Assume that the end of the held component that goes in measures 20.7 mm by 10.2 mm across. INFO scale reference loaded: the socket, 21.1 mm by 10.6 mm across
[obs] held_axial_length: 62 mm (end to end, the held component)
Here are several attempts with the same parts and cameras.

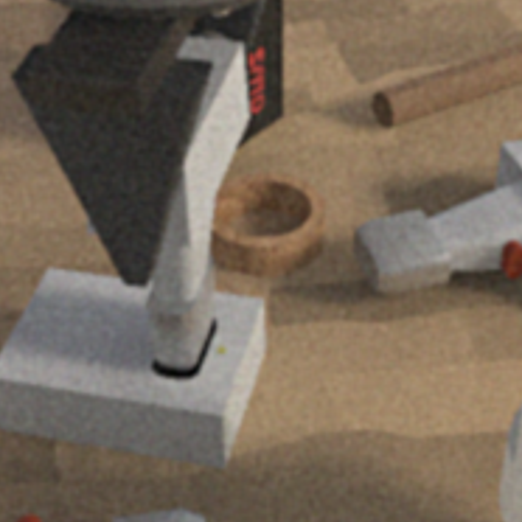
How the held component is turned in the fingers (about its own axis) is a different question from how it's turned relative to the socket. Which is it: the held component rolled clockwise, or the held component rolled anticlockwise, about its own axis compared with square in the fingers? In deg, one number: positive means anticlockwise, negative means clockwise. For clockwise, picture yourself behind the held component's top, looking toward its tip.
0

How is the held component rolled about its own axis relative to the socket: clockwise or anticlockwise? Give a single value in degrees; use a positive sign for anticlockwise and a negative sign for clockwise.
0

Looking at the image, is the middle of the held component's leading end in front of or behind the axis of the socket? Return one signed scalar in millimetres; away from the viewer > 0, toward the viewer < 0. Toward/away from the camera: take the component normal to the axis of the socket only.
0.0

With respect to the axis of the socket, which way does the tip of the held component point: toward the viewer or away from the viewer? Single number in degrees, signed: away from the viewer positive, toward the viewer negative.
0
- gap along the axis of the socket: 1.2 mm

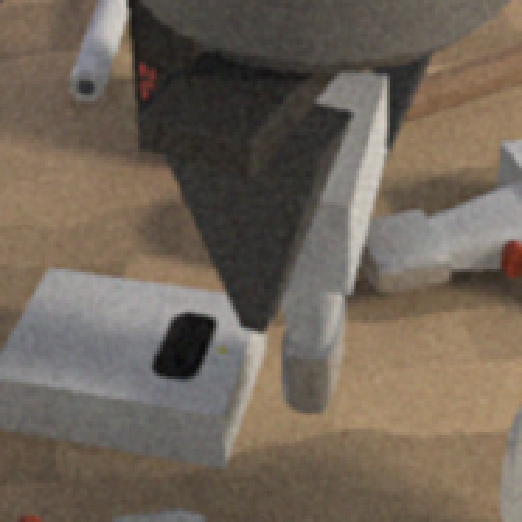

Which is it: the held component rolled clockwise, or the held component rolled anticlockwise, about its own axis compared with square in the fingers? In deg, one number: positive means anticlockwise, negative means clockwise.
14

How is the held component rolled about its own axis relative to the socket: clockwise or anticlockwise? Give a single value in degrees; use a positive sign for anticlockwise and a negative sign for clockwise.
1

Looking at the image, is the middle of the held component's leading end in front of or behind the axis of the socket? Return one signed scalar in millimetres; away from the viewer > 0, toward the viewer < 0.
-14.3

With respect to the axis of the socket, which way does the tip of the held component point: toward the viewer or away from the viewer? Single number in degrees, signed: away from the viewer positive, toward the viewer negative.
0
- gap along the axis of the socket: 1.5 mm
